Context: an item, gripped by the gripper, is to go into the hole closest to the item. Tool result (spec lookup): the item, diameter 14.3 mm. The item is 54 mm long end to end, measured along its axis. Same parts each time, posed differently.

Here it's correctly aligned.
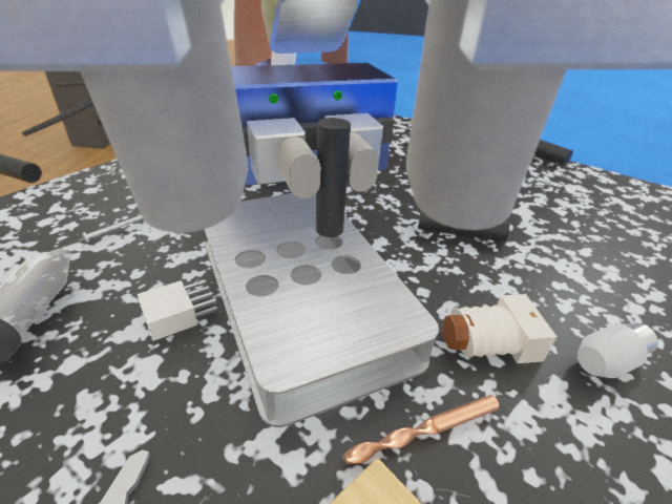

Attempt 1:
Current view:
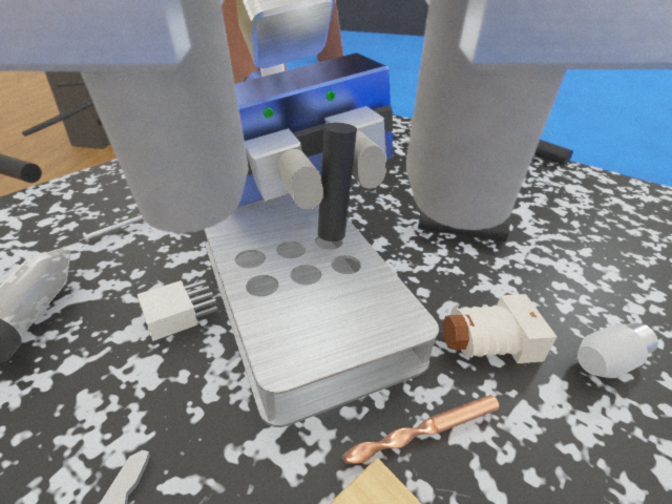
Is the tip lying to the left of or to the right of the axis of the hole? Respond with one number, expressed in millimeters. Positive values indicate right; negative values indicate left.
1.0
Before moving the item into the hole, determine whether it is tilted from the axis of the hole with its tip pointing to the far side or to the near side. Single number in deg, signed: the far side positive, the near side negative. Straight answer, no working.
-2
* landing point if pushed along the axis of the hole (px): [330, 242]

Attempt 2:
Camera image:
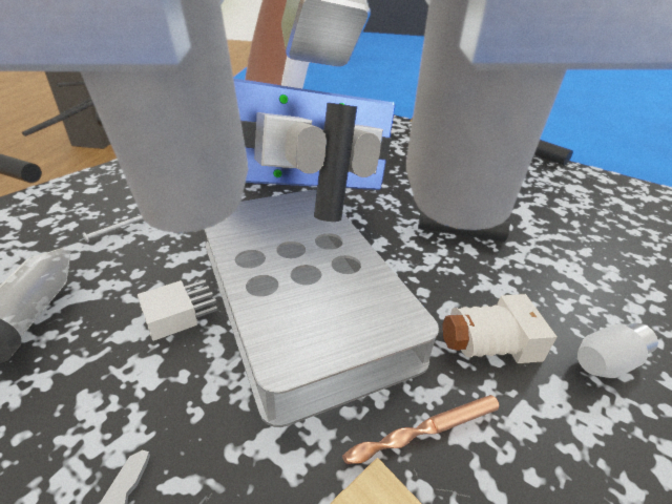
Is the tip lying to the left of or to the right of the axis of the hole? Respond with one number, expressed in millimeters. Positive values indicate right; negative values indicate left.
-1.2
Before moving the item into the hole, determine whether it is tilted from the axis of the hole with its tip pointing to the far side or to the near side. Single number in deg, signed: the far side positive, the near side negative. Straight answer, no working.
-17
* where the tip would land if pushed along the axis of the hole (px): [326, 237]

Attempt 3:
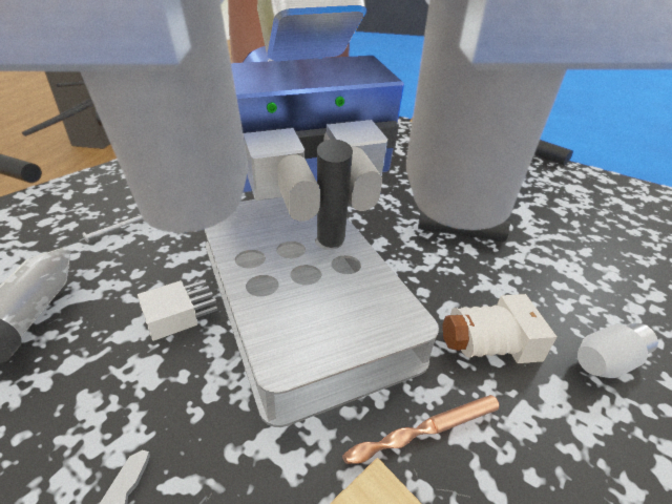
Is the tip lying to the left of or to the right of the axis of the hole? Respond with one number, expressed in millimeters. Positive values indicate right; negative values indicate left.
0.9
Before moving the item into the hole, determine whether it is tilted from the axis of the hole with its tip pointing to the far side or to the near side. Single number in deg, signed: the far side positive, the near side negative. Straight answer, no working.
16
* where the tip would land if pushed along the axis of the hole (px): [330, 244]

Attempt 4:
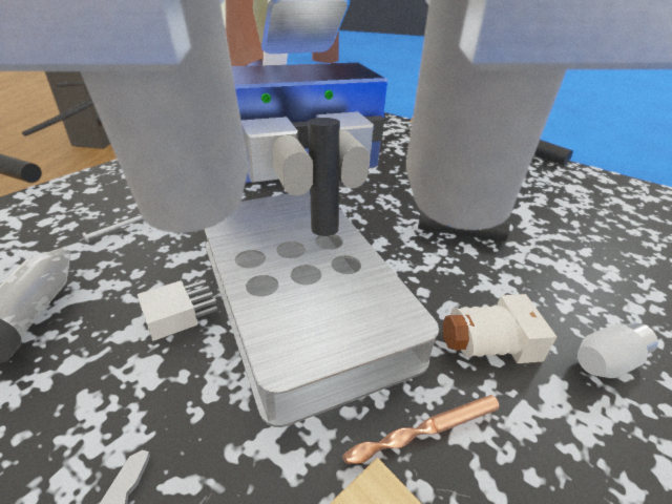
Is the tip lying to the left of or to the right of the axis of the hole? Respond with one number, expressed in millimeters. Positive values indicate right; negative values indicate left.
-2.4
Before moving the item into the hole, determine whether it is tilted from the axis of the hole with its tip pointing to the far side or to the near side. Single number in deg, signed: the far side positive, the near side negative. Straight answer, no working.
-5
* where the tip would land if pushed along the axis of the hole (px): [324, 238]

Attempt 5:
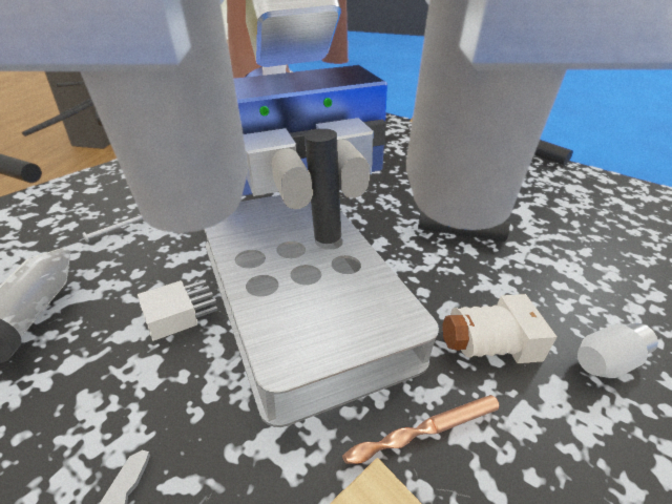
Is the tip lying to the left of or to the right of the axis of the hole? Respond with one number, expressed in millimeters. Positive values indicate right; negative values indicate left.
-0.7
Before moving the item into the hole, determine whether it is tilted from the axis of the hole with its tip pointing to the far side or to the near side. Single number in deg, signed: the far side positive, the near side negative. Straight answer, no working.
2
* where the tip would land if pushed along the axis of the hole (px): [327, 239]

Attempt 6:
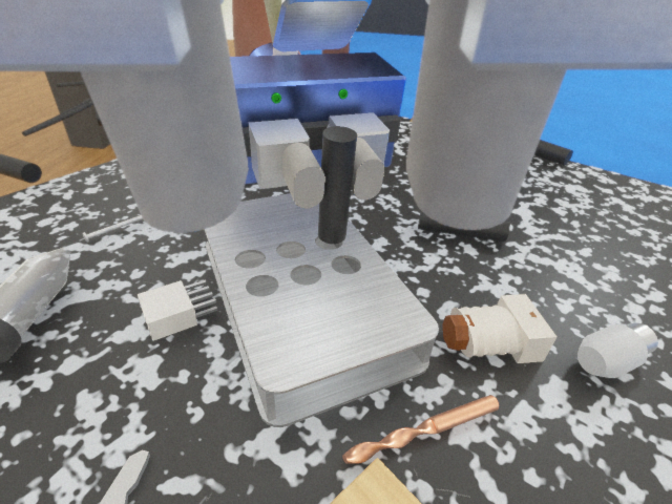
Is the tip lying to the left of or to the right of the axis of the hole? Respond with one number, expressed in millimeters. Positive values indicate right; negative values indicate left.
1.3
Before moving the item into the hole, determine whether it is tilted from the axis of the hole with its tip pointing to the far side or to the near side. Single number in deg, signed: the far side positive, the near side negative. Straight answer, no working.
6
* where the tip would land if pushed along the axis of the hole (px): [331, 244]

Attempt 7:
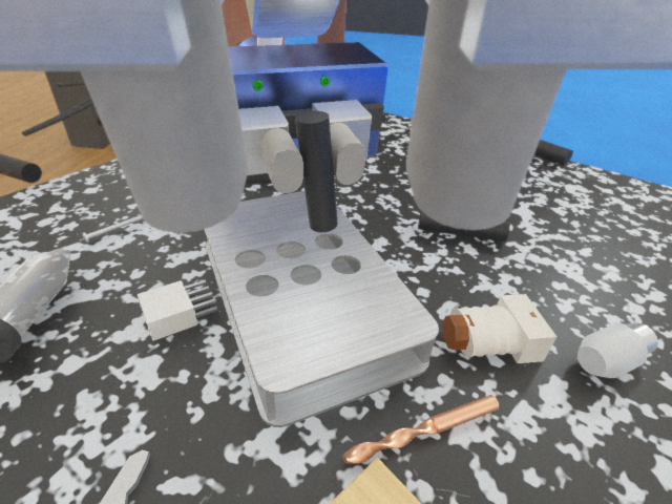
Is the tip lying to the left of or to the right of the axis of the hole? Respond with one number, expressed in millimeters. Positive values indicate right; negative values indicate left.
-3.1
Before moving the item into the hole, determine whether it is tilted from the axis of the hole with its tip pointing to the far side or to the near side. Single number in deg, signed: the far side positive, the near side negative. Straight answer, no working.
2
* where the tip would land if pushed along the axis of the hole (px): [323, 241]
